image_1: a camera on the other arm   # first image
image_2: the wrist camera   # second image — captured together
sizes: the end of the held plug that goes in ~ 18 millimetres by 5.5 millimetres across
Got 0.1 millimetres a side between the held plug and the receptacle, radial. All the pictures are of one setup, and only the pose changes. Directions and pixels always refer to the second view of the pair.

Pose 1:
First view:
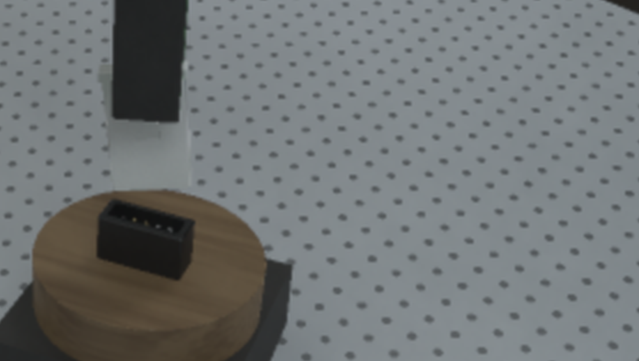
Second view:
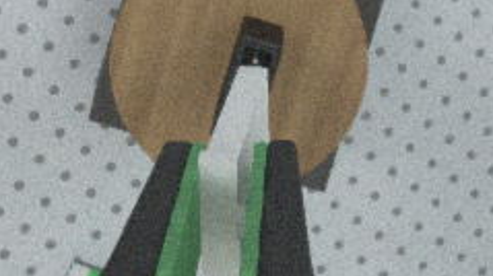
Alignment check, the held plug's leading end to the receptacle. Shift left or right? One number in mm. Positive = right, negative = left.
-2.0
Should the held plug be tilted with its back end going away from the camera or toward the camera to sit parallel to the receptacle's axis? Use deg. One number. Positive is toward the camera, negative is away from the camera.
8
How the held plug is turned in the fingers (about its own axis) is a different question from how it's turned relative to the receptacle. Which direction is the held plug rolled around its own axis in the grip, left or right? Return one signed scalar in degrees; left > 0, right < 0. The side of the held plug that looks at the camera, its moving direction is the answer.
0

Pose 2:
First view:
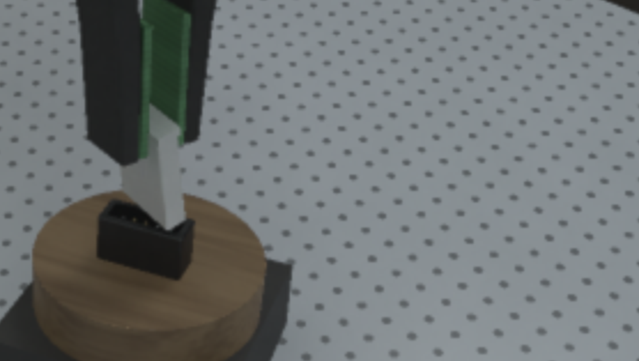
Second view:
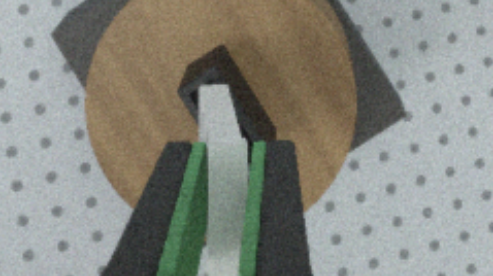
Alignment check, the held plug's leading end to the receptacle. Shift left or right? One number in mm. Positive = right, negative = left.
1.9
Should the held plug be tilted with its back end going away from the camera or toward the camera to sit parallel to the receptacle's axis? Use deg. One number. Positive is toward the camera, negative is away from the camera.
-6
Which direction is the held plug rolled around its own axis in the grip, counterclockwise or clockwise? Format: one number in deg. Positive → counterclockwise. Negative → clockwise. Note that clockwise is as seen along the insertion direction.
0

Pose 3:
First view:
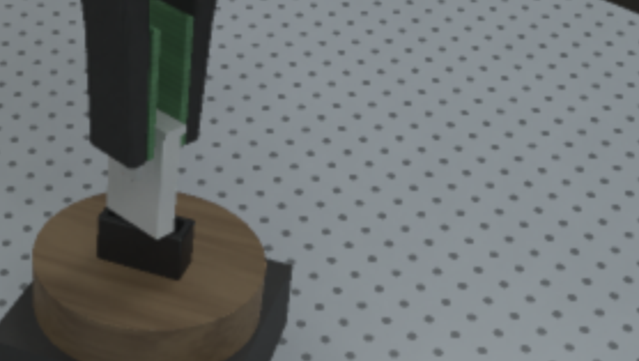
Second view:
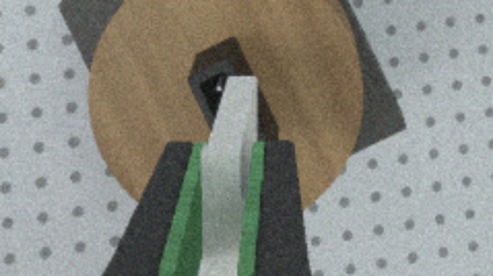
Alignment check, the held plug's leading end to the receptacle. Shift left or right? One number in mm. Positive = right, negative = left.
-2.1
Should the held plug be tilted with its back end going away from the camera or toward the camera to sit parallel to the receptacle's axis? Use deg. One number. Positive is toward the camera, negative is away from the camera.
2
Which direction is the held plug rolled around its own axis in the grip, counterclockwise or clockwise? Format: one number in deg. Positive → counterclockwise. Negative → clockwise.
0

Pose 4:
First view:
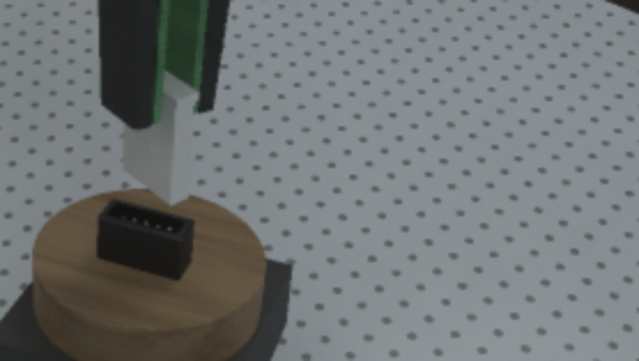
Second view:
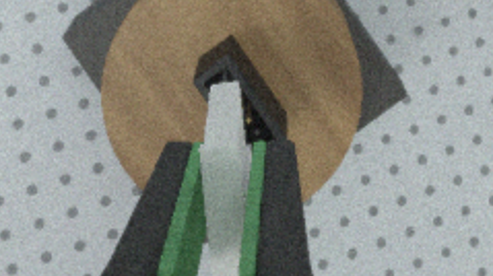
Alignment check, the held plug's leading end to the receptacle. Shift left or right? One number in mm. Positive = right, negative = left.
1.7
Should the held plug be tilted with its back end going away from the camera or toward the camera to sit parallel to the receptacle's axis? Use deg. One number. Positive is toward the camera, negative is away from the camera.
-2
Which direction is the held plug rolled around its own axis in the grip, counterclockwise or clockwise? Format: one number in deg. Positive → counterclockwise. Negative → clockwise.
6

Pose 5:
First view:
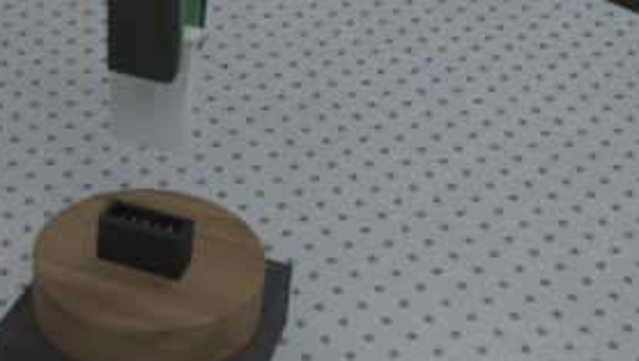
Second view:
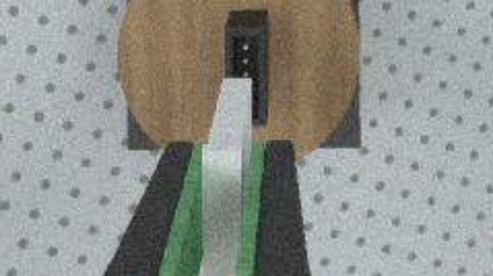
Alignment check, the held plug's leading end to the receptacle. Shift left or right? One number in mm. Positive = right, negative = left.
0.0
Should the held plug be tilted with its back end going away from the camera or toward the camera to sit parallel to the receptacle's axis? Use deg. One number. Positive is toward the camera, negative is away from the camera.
0
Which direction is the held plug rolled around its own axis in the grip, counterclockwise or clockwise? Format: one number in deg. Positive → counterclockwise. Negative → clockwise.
0
